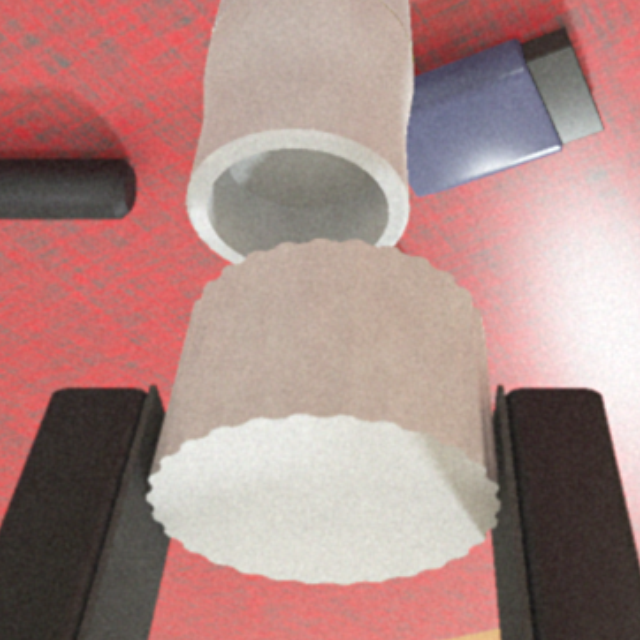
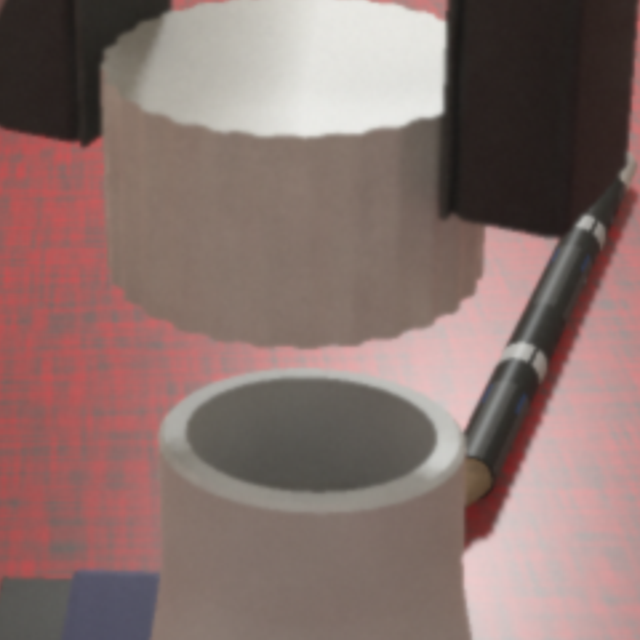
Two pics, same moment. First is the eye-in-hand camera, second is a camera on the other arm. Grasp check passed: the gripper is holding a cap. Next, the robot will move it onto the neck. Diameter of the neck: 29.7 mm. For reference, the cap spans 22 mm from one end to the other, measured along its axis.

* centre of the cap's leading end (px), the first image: (338, 338)
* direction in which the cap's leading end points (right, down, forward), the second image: [0.07, 0.92, 0.40]
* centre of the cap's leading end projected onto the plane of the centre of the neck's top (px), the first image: (341, 249)
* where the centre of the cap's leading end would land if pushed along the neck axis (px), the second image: (292, 390)
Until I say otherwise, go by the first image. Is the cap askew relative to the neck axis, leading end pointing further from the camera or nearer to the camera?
further
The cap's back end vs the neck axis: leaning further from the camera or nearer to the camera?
nearer
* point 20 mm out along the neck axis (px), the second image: (309, 244)
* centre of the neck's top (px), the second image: (310, 431)
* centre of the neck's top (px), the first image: (298, 214)
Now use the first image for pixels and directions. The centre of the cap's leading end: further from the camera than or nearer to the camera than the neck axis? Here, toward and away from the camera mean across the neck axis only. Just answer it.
further
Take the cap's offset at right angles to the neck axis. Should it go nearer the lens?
Yes
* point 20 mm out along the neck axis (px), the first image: (287, 344)
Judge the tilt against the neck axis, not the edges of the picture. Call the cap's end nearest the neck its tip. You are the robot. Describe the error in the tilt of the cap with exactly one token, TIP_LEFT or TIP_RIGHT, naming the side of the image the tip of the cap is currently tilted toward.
TIP_RIGHT
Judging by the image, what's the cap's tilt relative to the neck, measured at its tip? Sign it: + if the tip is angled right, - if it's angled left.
2°
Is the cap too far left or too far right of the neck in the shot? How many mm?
Right, 6.1 mm
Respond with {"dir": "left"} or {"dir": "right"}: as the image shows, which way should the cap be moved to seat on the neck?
{"dir": "left"}
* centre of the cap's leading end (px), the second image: (292, 260)
